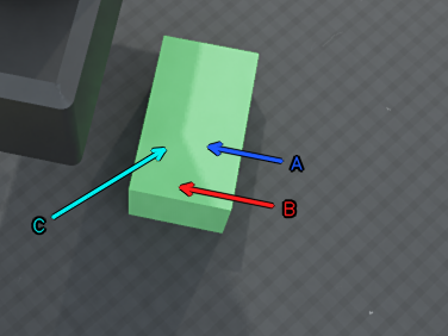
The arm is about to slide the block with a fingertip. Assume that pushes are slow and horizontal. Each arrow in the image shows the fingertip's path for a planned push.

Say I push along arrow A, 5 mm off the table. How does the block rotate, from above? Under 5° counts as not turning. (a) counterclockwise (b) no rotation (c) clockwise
b
